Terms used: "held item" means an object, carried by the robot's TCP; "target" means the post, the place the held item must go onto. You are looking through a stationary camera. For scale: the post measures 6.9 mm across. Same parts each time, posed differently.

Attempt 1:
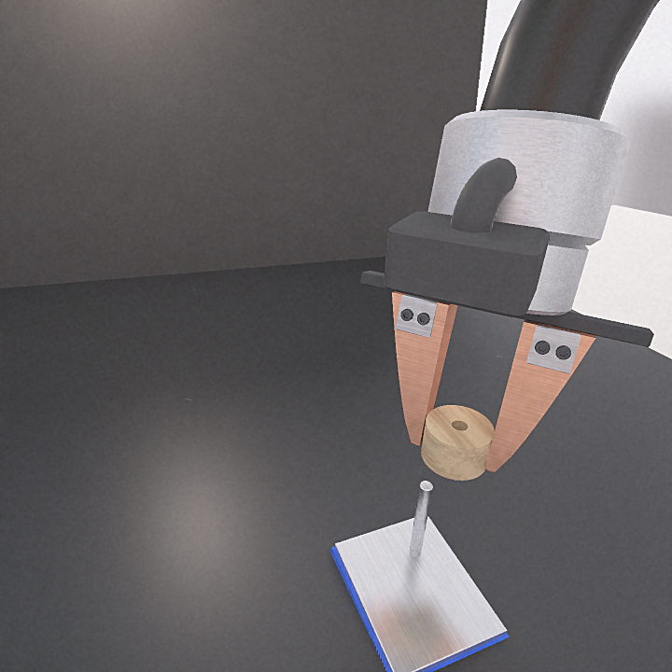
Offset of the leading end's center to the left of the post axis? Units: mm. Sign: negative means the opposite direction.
-10.6
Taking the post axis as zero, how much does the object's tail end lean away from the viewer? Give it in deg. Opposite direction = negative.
0
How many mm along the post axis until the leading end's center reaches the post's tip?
18.2 mm

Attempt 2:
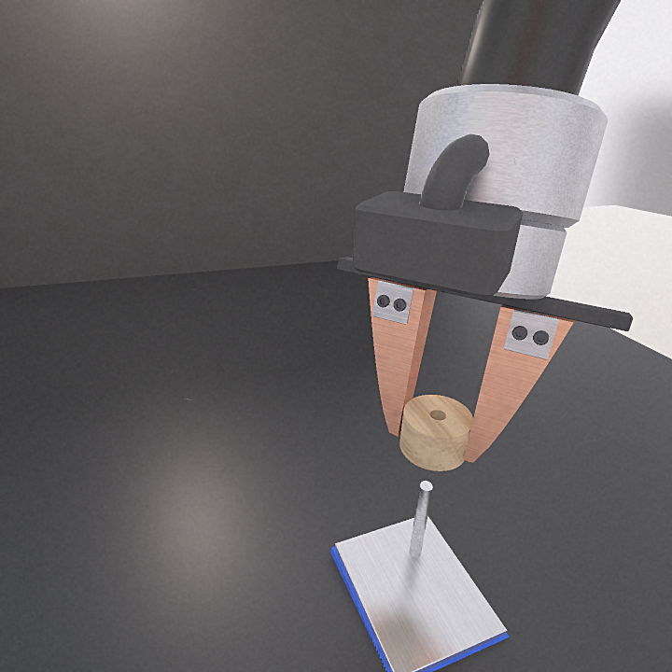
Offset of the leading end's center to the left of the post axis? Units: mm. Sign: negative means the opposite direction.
0.0
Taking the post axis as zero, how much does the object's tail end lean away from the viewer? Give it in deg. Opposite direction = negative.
0
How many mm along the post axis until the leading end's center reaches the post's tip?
26.0 mm

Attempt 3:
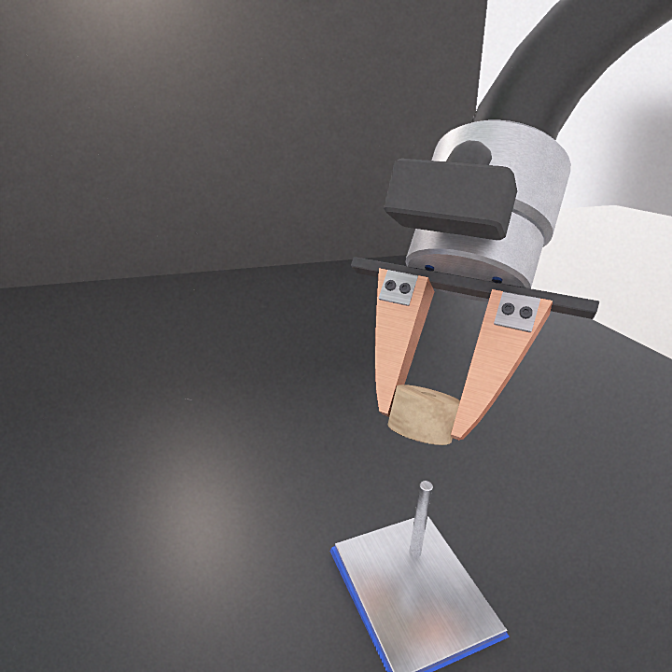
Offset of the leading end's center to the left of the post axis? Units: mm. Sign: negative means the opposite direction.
+7.5
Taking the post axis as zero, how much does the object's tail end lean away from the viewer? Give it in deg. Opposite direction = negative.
+26
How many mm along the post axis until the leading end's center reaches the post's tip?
29.0 mm

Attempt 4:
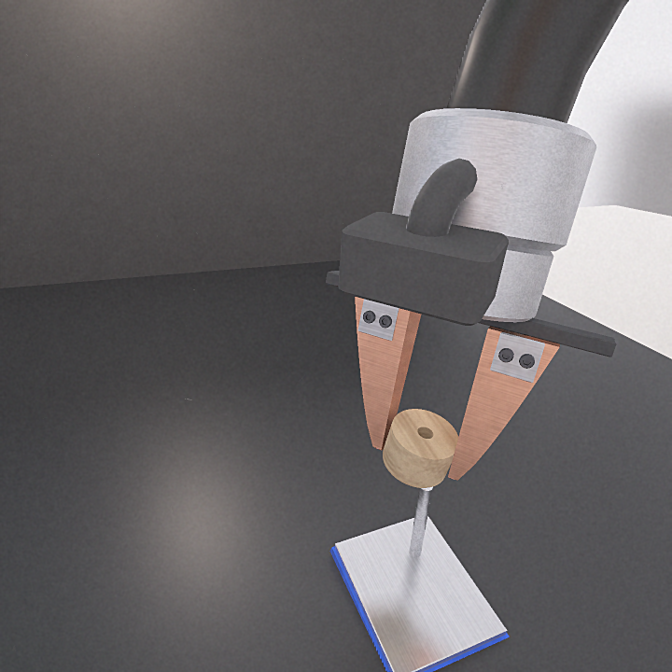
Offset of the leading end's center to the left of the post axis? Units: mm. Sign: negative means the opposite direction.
+7.7
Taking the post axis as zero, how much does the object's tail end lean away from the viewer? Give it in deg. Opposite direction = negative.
-2
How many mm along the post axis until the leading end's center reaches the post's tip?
18.7 mm

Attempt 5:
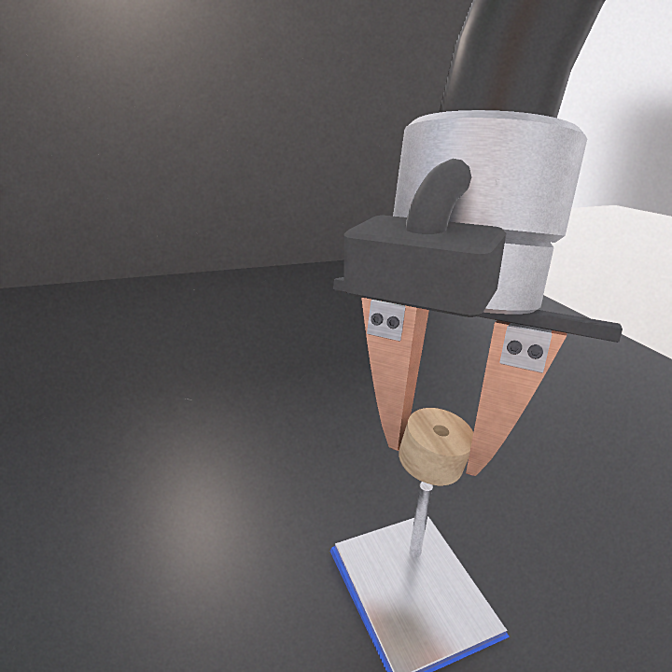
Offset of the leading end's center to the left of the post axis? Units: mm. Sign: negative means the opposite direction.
0.0
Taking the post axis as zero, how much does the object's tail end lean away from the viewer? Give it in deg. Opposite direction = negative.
-1
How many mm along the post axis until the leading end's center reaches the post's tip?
18.0 mm
